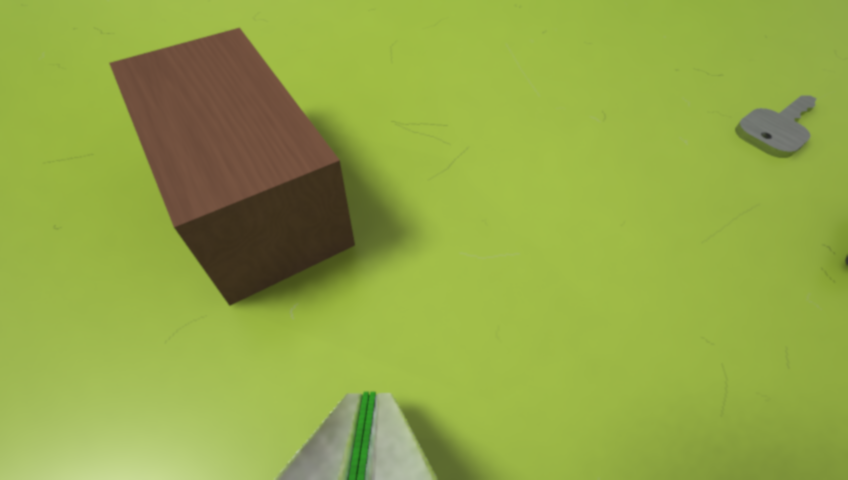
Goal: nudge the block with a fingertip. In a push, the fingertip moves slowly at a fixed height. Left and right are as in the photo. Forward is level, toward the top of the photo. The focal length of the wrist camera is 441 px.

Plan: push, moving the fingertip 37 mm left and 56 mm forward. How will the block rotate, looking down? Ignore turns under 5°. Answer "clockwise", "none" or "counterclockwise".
none

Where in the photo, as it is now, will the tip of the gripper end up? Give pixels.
(262, 213)

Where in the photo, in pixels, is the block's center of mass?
(235, 156)
